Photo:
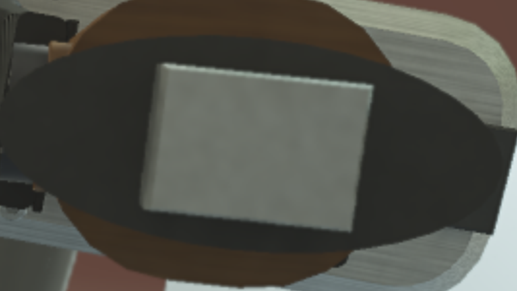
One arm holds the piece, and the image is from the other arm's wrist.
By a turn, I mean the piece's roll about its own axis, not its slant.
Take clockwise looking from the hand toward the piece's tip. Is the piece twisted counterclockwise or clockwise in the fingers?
Clockwise
